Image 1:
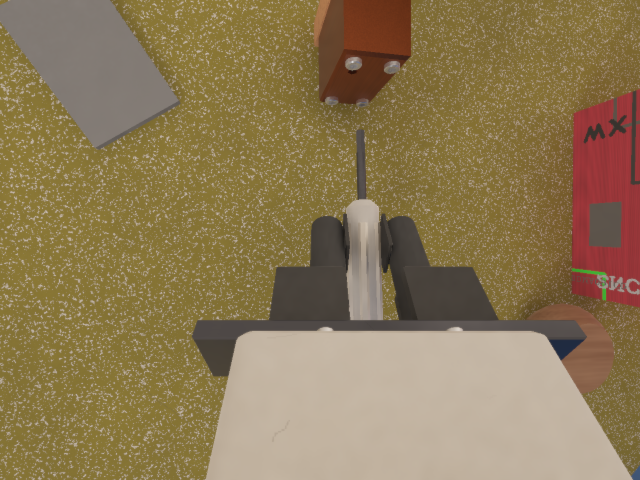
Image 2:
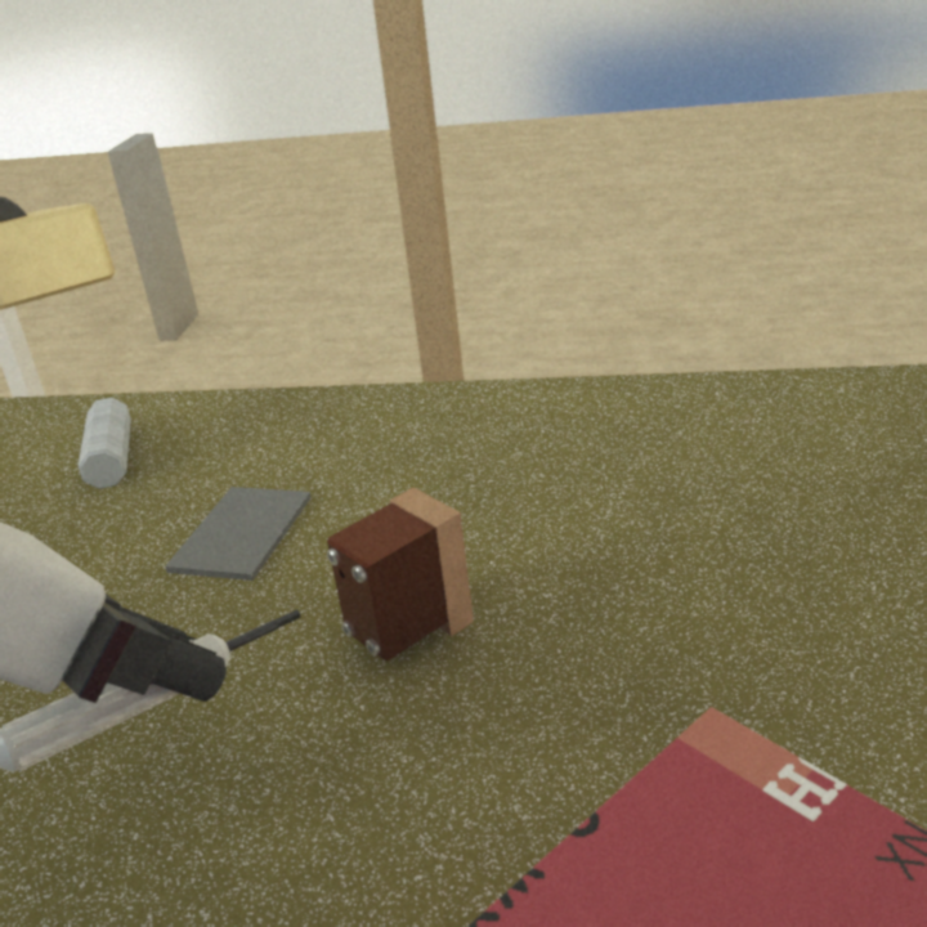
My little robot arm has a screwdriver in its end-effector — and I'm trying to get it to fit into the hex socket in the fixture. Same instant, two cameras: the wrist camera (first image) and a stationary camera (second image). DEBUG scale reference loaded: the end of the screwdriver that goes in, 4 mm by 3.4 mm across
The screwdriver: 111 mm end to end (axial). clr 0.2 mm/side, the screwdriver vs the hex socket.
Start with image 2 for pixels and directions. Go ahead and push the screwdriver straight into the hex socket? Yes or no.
No. Swing the screwdriver's back end 5 degrees toward the bottom of the picture and 3 degrees further from the camera, pivoting on its leading end. Turn it 12 degrees clockwise, as seen from its back end. Shift the screwdriver 4.7 mm toward the top of the picture and 1.3 mm further from the camera. Then push it straight in.
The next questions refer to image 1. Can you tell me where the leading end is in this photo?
[360, 130]
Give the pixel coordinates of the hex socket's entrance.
[352, 71]
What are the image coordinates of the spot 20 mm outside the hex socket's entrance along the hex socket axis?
[353, 119]
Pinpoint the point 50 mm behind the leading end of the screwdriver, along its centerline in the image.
[363, 244]
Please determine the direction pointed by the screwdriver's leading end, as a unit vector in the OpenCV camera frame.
[-0.02, -1.00, 0.06]
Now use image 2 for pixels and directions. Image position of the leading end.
[298, 613]
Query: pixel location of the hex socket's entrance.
[341, 574]
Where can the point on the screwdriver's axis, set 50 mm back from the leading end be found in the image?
[175, 671]
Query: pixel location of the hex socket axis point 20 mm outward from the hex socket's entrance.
[299, 598]
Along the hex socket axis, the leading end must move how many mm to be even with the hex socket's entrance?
23.6 mm
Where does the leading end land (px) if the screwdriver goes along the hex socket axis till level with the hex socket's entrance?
[349, 584]
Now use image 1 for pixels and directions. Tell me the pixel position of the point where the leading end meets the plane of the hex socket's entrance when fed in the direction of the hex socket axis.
[359, 75]
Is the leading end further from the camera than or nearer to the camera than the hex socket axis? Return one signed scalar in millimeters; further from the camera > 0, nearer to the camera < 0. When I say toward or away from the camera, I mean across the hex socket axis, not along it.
3.9
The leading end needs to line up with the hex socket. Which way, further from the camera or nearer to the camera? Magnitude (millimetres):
Nearer, 3.9 mm
